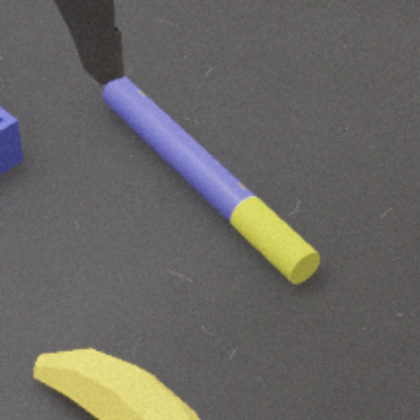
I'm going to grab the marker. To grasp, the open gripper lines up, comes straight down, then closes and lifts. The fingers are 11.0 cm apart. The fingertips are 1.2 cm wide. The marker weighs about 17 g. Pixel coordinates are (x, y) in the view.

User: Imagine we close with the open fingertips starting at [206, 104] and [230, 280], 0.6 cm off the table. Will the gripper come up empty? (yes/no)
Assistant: no
